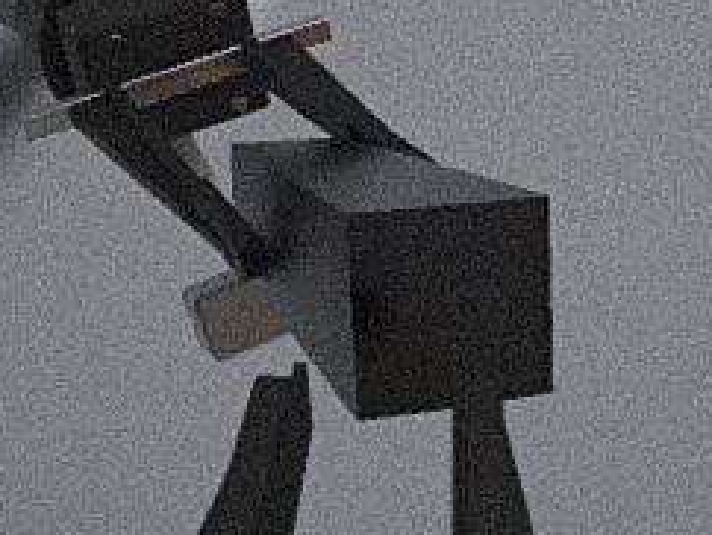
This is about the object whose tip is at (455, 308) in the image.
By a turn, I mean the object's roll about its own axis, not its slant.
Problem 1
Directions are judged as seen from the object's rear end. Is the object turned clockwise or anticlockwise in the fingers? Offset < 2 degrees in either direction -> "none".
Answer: anticlockwise

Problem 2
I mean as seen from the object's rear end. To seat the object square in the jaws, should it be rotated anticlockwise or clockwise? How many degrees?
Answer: clockwise, 16 degrees

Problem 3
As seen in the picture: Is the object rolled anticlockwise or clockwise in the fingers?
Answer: clockwise

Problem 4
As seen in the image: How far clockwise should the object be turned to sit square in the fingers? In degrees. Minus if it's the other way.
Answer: -16
